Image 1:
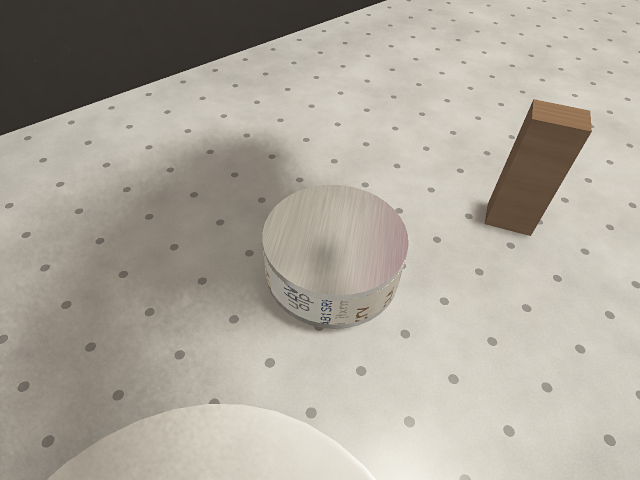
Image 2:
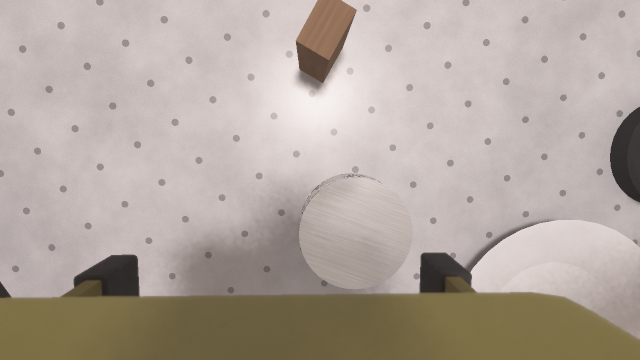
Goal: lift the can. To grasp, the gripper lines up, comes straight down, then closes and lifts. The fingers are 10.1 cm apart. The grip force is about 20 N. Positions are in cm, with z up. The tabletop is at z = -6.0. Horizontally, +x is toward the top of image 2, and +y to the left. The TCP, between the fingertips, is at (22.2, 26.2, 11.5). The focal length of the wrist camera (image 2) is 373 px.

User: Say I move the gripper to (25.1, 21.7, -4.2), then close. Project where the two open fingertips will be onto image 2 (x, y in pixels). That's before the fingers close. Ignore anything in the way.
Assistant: (288, 166) and (417, 166)

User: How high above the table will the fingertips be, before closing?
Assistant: 1.8 cm

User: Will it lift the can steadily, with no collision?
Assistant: No

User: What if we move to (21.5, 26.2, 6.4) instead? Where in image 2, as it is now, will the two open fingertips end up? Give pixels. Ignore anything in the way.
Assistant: (186, 256) and (389, 254)

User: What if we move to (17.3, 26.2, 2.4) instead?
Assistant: (210, 303) and (374, 301)

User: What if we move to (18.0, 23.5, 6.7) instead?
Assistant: (240, 324) and (440, 322)

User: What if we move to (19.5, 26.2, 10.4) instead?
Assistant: (155, 336) and (409, 332)
